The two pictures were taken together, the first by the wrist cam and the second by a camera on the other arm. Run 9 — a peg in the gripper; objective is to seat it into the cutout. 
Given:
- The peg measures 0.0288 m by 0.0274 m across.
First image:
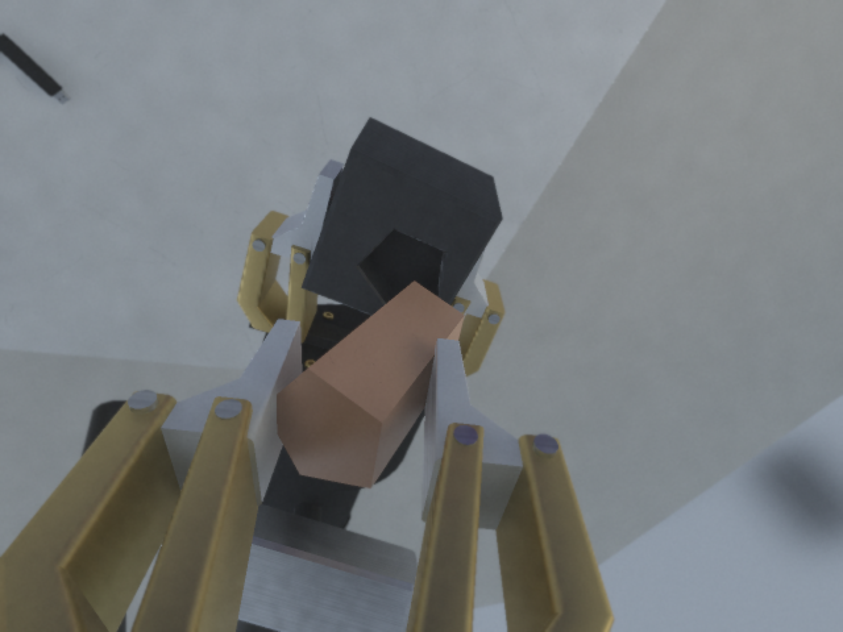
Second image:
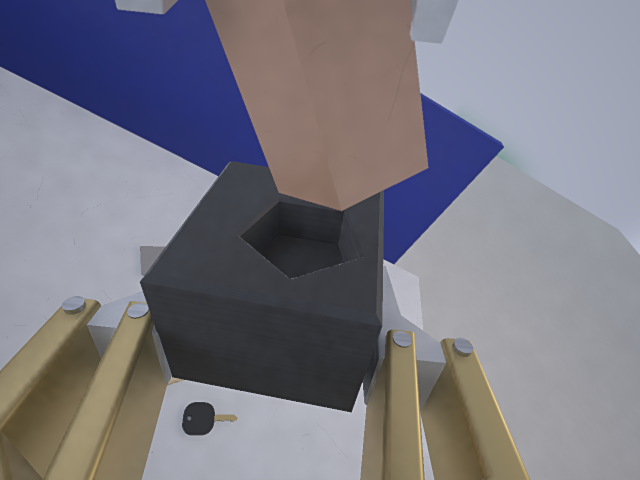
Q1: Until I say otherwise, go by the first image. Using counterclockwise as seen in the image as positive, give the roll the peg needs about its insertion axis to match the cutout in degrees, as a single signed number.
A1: 2

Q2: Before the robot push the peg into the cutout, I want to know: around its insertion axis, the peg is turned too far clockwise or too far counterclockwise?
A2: Too far clockwise

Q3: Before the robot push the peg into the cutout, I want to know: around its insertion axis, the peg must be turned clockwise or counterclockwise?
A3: Counterclockwise

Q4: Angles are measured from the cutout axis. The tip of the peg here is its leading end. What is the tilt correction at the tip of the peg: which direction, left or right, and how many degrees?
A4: Left, 20°

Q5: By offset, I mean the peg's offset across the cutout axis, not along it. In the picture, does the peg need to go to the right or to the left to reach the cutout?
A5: It needs to go to the left.

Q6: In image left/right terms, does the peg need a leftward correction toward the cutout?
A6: Yes

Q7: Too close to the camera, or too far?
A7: Too far.

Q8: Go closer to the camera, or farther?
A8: Closer.

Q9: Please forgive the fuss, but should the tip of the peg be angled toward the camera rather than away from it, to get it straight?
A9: Yes

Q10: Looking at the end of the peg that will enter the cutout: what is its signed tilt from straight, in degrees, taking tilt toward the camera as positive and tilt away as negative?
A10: -9°
